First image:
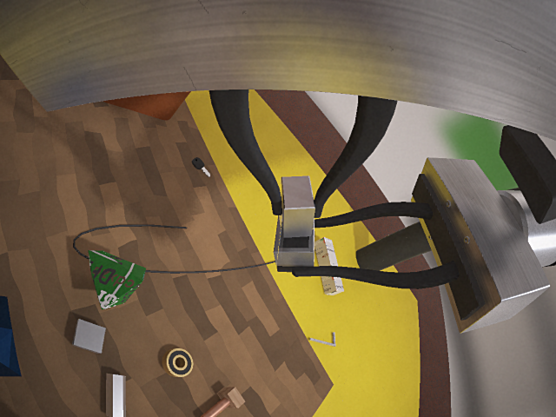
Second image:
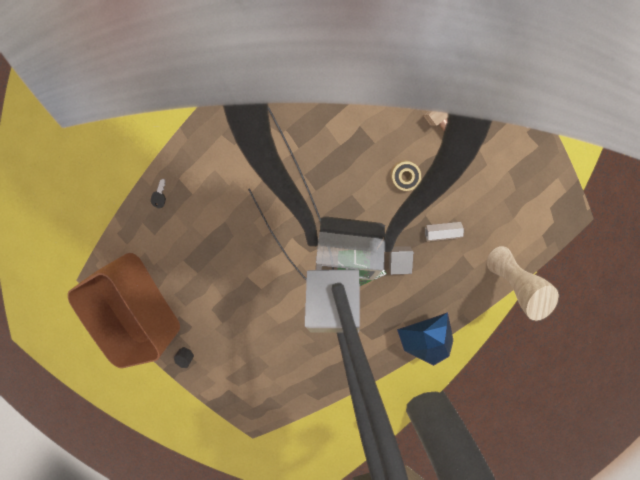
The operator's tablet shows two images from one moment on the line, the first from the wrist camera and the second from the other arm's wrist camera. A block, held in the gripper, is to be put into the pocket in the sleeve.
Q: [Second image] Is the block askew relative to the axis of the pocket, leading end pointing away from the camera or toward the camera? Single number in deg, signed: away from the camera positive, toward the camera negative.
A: 6

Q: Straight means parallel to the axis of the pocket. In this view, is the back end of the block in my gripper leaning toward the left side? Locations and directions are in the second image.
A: No

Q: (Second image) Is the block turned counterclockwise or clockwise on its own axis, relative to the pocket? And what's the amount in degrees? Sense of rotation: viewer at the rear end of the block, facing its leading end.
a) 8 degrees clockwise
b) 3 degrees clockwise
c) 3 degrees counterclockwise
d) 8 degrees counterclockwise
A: d

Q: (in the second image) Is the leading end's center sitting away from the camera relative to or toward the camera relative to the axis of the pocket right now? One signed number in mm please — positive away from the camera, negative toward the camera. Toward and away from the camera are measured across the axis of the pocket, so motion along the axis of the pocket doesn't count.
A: -0.7

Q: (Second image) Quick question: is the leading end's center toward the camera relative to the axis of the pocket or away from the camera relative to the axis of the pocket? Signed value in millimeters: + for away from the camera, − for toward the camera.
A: -0.7

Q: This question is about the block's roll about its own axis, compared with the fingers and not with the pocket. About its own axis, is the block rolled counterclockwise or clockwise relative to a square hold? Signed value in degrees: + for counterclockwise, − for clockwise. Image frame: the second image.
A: 8

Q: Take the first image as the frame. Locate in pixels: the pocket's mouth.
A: (294, 231)

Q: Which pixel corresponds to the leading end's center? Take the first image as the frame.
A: (295, 221)

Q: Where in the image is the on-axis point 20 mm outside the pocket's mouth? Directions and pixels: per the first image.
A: (292, 208)

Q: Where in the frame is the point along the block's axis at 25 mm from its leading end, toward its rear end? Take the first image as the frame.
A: (297, 194)

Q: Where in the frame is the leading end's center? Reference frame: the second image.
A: (333, 275)

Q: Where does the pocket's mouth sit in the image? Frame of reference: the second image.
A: (346, 272)

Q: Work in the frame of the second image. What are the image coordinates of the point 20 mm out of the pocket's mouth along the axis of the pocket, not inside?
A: (343, 312)

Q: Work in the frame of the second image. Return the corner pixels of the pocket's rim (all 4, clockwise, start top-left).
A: (322, 265), (375, 271), (369, 278), (320, 273)

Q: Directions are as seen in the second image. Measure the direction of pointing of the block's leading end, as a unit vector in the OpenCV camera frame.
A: [0.03, -0.91, 0.42]

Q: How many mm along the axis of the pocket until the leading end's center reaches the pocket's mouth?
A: 1.9 mm

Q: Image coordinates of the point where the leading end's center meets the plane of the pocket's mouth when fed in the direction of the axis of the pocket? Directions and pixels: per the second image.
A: (334, 271)

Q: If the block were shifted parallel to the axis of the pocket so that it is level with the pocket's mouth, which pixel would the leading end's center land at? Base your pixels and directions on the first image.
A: (295, 223)

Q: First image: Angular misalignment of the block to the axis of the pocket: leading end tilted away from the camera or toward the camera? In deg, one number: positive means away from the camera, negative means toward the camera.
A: 5

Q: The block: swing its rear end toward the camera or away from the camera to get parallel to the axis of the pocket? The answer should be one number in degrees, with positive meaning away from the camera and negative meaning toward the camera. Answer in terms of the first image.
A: 5
